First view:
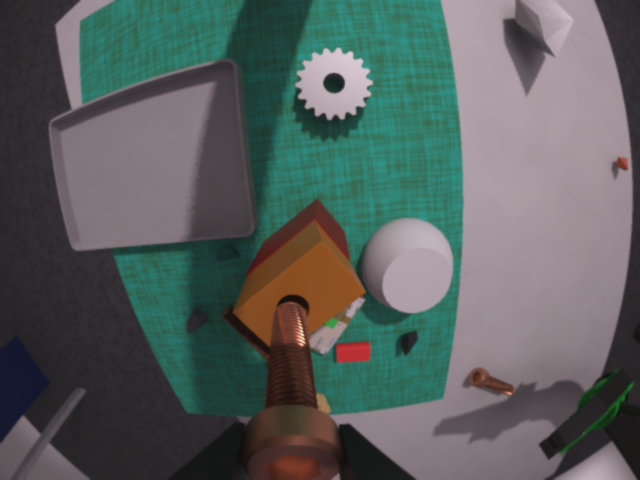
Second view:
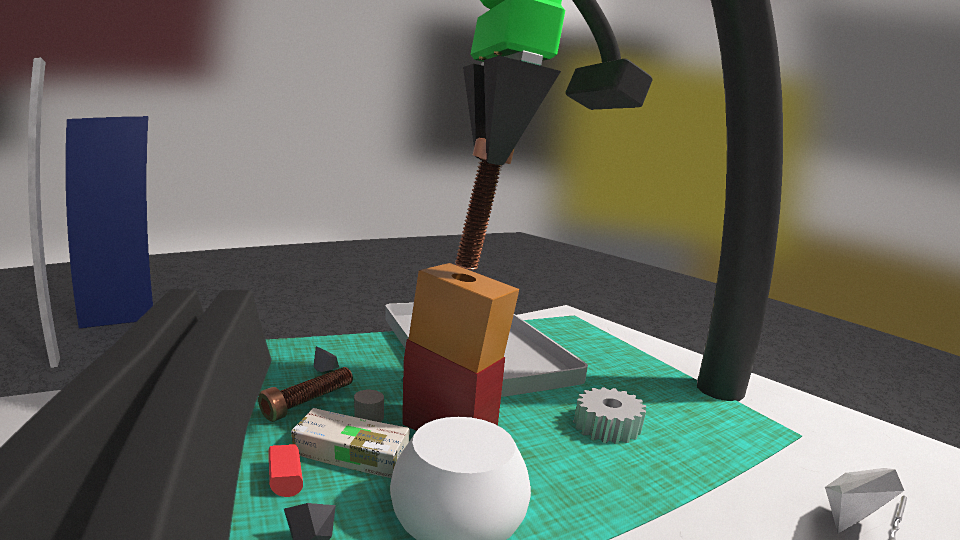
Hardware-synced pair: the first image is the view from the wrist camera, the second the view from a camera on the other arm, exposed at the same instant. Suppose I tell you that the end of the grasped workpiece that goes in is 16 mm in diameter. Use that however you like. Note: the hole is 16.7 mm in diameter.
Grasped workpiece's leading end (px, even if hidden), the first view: (289,316)
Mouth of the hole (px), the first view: (293,309)
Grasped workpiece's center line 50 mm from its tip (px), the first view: (290,385)
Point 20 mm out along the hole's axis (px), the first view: (292,330)
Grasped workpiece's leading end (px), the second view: (466,265)
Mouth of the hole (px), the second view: (463,277)
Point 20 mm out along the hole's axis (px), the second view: (469,249)
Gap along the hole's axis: 8.0 mm
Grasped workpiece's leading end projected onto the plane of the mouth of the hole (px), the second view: (464,276)
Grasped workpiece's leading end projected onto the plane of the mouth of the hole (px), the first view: (290,308)

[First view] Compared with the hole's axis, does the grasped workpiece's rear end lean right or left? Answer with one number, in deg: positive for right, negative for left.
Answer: 0.7

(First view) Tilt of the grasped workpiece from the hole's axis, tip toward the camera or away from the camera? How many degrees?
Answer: Away, 2.3°

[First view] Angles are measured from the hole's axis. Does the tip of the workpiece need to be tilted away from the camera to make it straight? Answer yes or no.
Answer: no

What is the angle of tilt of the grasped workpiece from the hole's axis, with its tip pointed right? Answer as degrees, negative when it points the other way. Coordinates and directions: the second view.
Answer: -2.4

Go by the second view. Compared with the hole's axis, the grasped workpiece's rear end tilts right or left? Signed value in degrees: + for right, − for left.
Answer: 2.4
